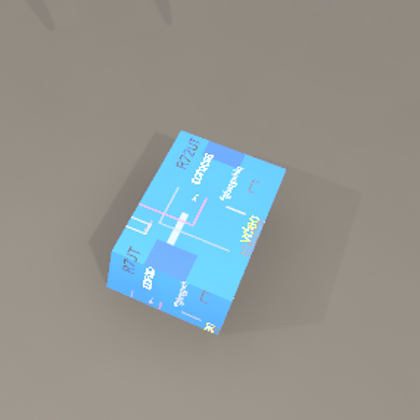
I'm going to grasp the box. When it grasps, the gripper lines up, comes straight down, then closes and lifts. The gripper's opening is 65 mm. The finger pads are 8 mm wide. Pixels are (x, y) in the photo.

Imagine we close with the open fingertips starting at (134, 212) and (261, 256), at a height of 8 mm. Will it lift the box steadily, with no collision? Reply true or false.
true
